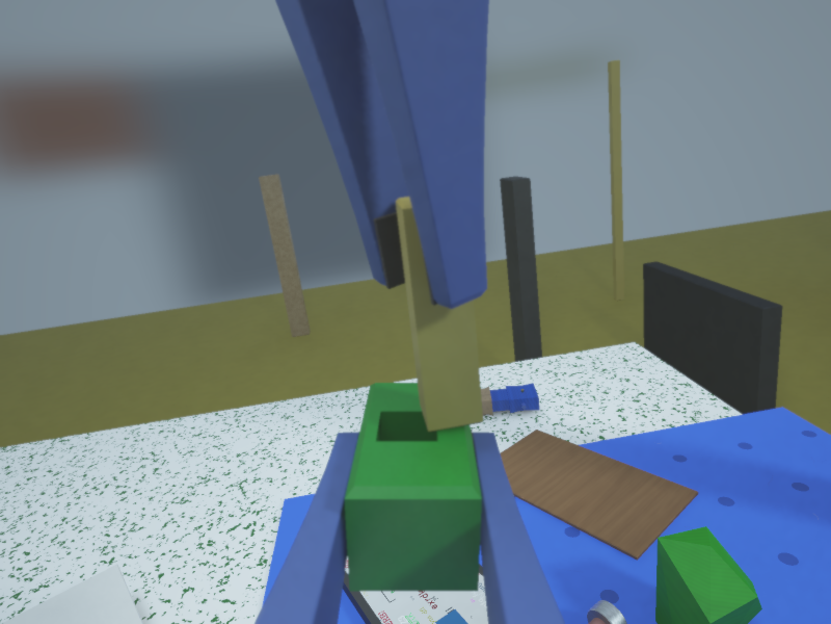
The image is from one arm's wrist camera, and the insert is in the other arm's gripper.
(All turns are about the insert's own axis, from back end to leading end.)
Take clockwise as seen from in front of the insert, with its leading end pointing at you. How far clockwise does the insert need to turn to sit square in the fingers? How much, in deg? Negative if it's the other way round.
27
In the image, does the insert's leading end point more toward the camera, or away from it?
away
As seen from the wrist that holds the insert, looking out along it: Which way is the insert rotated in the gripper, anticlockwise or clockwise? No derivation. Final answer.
clockwise
